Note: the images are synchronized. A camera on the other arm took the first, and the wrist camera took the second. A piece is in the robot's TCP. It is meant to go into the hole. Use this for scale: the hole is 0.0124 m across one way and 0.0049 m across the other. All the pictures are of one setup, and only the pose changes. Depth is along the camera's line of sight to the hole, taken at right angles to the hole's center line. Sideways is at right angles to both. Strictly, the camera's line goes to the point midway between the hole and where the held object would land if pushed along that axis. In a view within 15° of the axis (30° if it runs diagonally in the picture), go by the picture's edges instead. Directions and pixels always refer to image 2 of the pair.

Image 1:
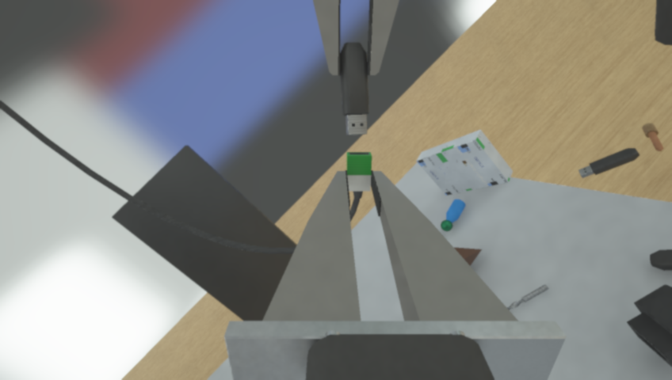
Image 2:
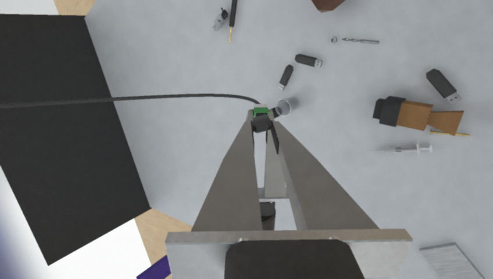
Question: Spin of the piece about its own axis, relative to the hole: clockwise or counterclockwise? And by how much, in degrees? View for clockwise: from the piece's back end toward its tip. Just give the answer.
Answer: 15° counterclockwise
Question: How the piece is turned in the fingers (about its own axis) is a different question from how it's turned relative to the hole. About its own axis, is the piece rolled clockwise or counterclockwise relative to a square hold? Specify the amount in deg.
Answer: 14° counterclockwise
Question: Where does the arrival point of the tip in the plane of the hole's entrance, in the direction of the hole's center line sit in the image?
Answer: (259, 114)

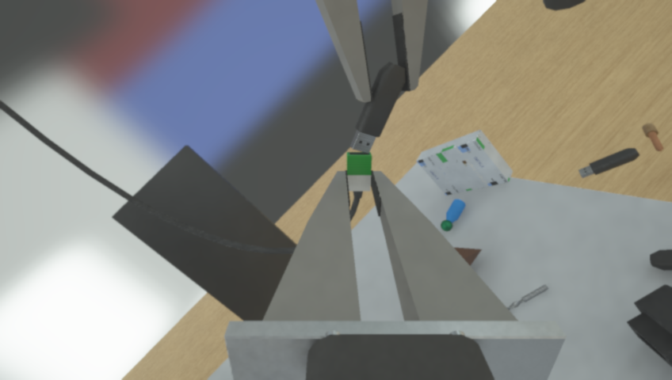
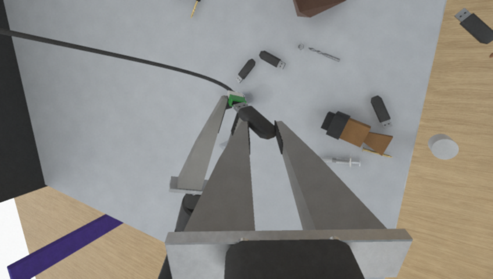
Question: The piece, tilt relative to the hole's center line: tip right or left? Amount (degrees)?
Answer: 15° left
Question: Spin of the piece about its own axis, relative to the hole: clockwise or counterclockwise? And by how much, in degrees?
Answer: 17° counterclockwise
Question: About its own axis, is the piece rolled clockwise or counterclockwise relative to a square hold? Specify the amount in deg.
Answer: 4° clockwise
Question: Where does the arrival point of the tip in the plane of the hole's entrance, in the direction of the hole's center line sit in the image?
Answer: (238, 104)
